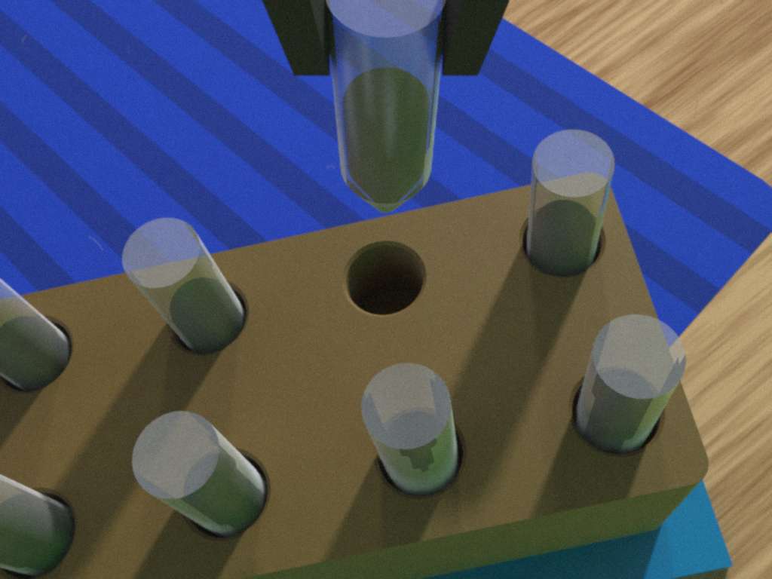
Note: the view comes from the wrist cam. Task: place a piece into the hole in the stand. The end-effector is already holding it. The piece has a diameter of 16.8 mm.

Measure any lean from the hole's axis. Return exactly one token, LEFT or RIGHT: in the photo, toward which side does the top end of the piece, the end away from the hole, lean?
RIGHT

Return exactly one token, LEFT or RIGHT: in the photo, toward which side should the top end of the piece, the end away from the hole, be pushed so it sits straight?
LEFT

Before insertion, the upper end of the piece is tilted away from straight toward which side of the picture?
Right

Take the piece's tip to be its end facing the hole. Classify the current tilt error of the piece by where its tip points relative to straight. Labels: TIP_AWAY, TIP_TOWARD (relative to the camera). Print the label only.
TIP_AWAY

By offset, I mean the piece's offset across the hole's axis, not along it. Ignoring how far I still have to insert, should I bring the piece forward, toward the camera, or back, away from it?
I should bring it back.

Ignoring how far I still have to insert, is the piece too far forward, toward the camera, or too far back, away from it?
It's too far forward.

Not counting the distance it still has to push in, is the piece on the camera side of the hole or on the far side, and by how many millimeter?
On the camera side, 4.7 mm.

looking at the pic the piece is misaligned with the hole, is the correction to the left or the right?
to the left
